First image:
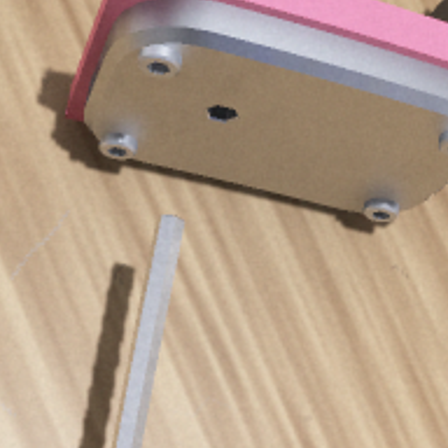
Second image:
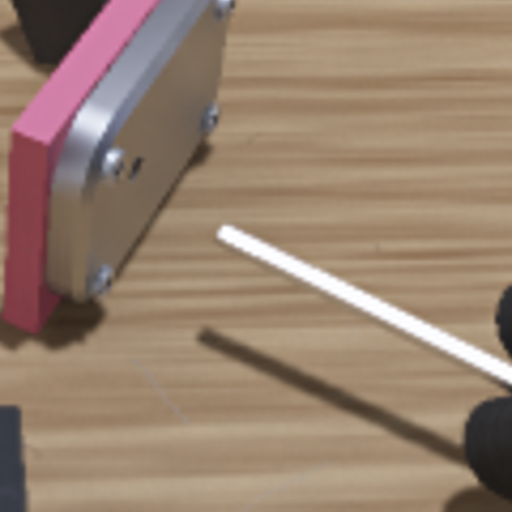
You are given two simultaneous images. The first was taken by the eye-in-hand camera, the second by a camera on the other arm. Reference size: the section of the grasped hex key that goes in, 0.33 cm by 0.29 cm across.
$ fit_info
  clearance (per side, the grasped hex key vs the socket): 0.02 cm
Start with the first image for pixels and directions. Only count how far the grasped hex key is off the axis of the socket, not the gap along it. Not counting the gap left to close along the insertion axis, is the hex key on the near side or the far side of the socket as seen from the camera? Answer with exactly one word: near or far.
far
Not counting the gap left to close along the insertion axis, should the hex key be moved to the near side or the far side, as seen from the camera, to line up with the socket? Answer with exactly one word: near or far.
near
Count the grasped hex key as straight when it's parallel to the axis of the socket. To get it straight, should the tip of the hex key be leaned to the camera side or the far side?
Lean it 4° to the far side.
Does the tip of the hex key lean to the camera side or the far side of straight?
It leans to the camera side, by 4°.
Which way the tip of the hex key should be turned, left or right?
It should be turned to the left.
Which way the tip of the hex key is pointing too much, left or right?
It points too much to the right.
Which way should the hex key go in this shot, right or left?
It should go right.
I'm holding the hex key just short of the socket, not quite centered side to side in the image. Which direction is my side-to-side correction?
Rightward.
